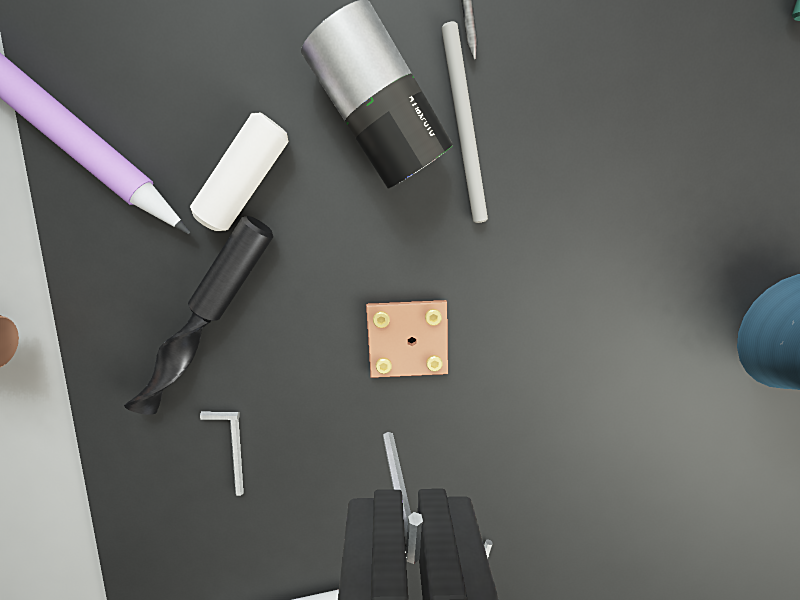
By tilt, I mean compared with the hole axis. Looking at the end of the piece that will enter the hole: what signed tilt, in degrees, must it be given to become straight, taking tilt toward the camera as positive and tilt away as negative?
-15°
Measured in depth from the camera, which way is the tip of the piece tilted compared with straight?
Toward the camera
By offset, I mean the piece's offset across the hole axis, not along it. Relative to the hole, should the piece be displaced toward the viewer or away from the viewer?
Toward the viewer
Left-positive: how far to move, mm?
-11 mm
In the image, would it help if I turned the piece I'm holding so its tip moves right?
Yes
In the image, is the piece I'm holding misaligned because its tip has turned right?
No
